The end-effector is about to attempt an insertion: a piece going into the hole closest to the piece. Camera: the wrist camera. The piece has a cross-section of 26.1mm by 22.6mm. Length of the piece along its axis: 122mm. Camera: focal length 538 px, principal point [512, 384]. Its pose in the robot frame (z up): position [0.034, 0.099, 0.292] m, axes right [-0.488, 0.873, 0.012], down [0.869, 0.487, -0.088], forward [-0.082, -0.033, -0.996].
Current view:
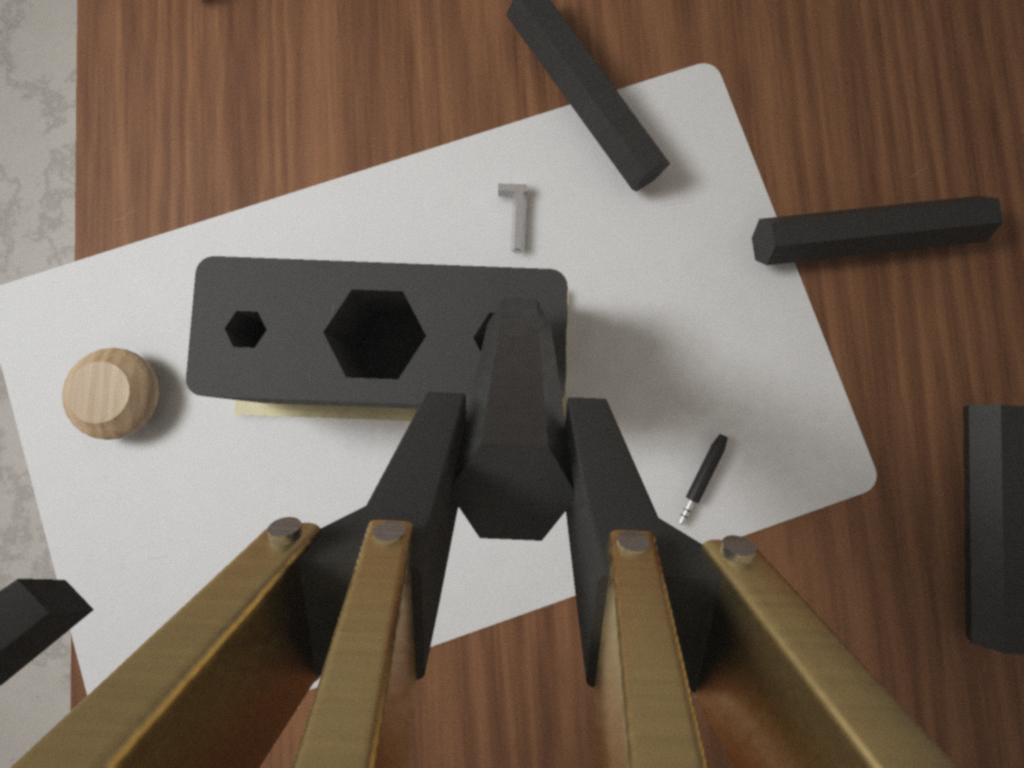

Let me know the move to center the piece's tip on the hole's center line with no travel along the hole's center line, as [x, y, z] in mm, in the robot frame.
[5.9, -4.2, 0.0]

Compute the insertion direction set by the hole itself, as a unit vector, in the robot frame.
[0.00, 0.00, -1.00]

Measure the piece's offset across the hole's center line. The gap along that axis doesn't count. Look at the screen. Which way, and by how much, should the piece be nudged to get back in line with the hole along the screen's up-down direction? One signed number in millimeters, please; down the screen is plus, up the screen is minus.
+3 mm

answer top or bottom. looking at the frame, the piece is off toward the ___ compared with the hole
top

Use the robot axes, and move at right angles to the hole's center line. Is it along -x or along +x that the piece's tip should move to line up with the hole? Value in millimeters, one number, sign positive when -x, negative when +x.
-6
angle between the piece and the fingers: 0°

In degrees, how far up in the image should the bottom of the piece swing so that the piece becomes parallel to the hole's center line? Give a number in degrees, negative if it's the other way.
-27

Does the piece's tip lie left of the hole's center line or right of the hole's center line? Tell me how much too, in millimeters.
7 mm right

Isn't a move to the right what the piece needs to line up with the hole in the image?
No
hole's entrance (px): [503, 338]
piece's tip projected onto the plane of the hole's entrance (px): [518, 331]

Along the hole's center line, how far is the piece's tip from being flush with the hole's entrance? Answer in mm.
Can't tell exactly from nearly end-on: probably 0 to 18 mm. A look from the side would settle it.

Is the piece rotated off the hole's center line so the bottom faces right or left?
right

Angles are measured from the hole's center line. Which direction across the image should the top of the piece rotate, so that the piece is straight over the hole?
Right
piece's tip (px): [519, 325]
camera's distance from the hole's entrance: 23.6 cm
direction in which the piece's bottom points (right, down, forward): [0.02, -0.38, 0.92]
